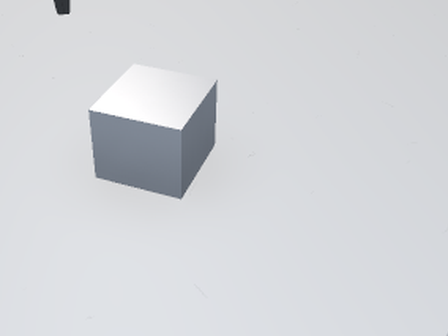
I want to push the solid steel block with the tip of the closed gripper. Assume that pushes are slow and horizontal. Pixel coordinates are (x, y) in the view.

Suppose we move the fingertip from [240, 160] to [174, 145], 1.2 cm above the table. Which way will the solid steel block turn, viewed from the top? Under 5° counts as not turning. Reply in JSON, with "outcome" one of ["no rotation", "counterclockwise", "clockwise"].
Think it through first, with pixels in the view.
In the view, it goes mostly left.
The center of mass is at [156, 128]. Projected to the push's height, it's at [156, 141].
The push's line passes through the center of mass.
Pushing left, through the center of mass, slides it with almost no turn.
Answer: {"outcome": "no rotation"}
